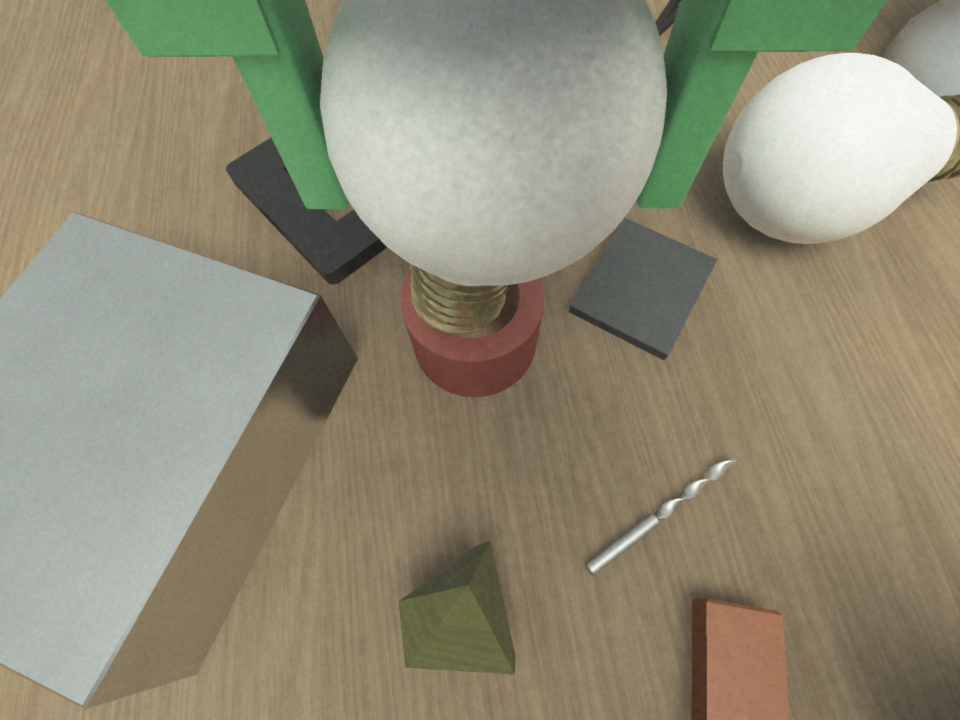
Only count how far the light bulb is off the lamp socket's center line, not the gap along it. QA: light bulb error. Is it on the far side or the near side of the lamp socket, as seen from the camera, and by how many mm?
Near side, 2 mm
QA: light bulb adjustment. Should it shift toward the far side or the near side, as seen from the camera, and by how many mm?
Far side, 2 mm
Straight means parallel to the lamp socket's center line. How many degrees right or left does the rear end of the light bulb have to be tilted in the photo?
9° left.
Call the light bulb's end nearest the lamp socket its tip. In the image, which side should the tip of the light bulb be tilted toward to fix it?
Right
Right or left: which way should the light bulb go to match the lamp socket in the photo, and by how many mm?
Right, 4 mm
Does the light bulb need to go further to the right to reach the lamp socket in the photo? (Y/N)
Y
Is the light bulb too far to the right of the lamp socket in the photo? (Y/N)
N
